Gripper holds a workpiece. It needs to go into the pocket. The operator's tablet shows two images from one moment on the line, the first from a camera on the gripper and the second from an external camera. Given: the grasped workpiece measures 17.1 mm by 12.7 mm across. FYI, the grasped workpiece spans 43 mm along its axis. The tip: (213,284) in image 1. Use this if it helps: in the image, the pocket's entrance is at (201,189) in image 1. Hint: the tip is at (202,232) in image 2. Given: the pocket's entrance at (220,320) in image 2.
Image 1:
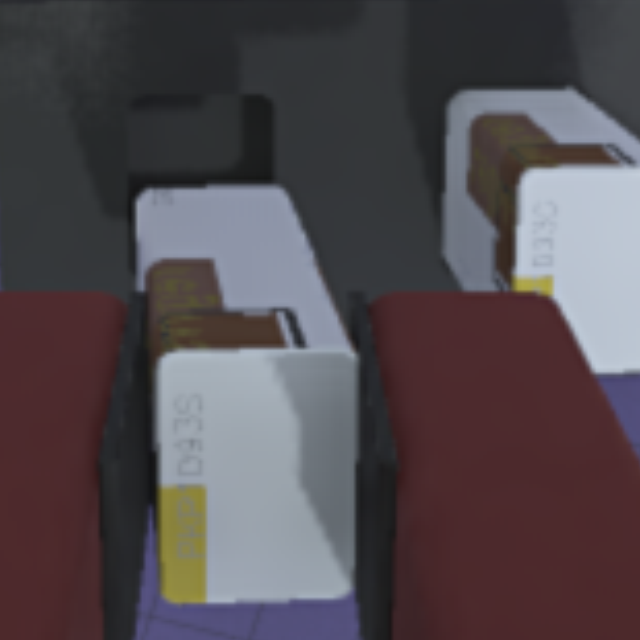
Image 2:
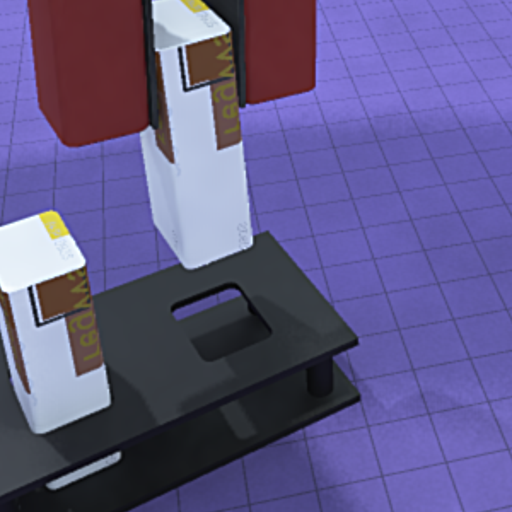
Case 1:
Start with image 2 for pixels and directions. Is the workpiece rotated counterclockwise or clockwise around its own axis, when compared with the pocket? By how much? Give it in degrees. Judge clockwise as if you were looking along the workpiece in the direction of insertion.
0 degrees
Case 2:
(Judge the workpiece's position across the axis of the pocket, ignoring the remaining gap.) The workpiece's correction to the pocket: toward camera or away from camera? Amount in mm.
Toward camera, 4 mm.
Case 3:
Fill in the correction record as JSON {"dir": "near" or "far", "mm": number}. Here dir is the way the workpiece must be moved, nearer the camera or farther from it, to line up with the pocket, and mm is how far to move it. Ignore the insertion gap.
{"dir": "near", "mm": 4}
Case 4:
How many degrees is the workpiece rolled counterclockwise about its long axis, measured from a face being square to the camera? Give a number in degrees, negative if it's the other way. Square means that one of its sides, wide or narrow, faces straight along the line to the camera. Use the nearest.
18
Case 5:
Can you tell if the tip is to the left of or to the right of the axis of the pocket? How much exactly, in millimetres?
1 mm left
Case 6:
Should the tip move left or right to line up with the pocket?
Right
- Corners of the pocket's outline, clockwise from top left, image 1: (126,95), (275,93), (274,280), (130,283)
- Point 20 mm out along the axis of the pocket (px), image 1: (213,248)
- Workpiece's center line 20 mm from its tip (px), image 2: (190,139)
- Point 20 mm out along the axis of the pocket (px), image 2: (210,232)
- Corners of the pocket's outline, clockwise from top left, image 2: (167,305), (234,279), (276,334), (205,364)
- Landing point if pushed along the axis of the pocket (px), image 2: (211,307)
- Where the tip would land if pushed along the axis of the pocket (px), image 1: (203,231)
